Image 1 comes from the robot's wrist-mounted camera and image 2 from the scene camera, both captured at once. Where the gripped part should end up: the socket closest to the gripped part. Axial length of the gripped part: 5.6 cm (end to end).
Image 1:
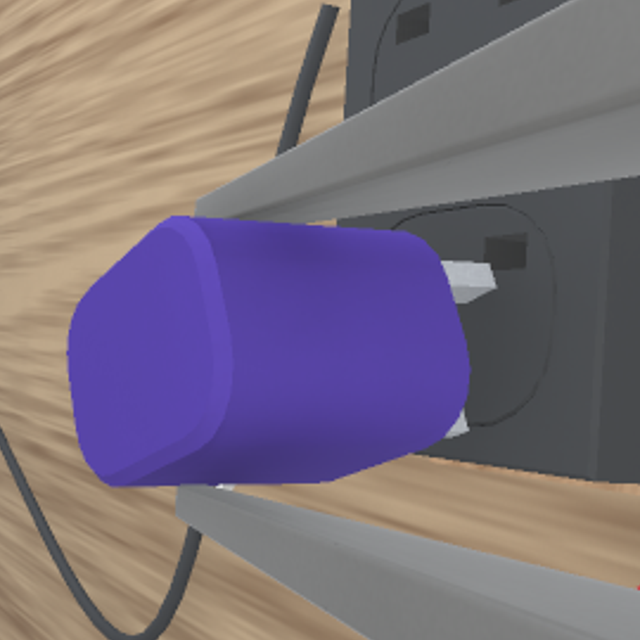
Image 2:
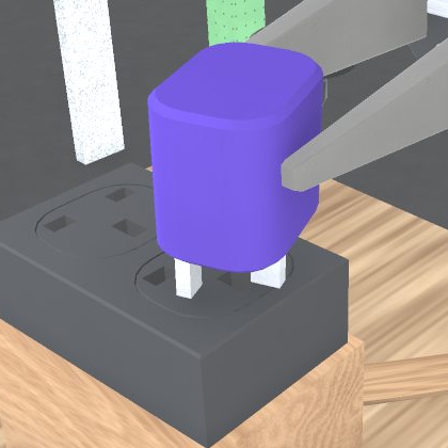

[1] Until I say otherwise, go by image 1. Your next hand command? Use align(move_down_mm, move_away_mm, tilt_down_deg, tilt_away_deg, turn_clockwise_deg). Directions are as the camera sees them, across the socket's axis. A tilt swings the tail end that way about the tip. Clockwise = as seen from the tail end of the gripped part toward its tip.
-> align(-8.0, 1.8, -3, 0, 21)
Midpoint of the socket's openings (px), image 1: (444, 315)
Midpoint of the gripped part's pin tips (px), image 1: (442, 365)
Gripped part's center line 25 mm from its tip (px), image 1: (311, 362)
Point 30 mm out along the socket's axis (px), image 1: (288, 300)
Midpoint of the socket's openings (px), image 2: (215, 270)
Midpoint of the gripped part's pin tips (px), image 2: (241, 276)
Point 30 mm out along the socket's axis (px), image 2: (208, 170)
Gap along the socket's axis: 0.10 cm
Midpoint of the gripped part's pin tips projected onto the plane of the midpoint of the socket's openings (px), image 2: (241, 279)
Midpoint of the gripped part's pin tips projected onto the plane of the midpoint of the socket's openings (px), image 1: (447, 365)
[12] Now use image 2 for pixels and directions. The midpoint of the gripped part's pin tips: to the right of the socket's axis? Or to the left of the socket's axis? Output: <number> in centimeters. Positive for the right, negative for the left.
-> 0.65
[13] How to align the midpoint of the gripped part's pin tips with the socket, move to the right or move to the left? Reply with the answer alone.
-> Left
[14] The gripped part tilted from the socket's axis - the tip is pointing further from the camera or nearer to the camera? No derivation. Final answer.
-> Further
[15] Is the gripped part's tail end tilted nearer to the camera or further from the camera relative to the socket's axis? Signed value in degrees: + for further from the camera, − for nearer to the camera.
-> -1.9
